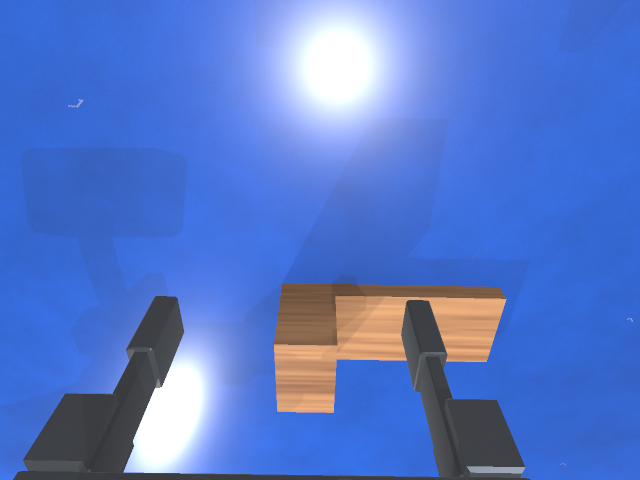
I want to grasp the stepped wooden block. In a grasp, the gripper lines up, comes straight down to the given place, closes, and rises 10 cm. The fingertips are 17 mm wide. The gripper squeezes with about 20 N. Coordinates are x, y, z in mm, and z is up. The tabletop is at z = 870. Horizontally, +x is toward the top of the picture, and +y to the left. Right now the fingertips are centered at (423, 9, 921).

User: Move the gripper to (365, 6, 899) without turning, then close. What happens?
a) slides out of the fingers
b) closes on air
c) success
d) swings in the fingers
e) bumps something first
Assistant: c

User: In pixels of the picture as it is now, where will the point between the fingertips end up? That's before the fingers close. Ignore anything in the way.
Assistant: (304, 373)

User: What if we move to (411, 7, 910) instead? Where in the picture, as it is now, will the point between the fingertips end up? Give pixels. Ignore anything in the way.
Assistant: (297, 320)

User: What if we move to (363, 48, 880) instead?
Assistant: (230, 348)
